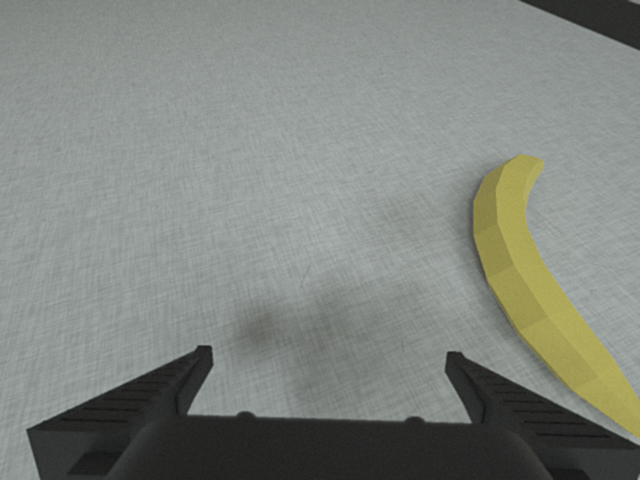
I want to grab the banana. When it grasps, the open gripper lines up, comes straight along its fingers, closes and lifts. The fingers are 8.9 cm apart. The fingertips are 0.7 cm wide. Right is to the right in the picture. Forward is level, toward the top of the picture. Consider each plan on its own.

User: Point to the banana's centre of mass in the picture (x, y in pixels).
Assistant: [519, 242]

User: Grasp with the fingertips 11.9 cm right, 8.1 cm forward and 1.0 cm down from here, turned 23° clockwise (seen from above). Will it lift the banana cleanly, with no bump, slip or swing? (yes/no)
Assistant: no

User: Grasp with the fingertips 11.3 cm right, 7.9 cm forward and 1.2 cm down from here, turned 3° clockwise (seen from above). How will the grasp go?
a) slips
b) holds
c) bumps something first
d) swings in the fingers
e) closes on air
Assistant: e
